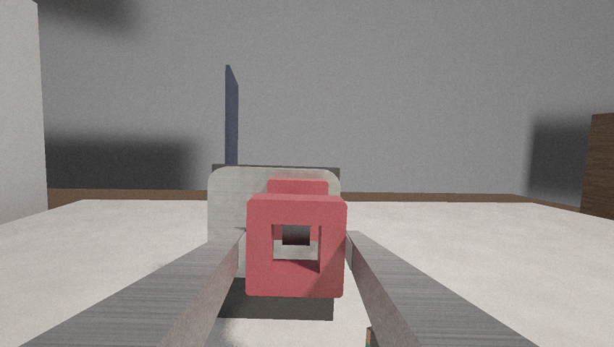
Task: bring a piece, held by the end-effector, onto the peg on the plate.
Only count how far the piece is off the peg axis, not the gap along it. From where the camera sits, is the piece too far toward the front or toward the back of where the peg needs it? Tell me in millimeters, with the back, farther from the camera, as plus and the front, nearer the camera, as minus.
-0.9 mm

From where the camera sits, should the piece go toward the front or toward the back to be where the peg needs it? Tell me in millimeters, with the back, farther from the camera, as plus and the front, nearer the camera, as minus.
+0.9 mm
